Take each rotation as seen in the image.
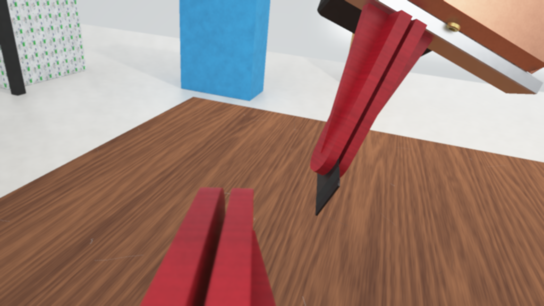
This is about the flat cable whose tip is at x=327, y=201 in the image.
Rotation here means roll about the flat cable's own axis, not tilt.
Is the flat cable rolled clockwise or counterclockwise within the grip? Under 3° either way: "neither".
Counterclockwise
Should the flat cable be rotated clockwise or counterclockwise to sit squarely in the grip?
Clockwise
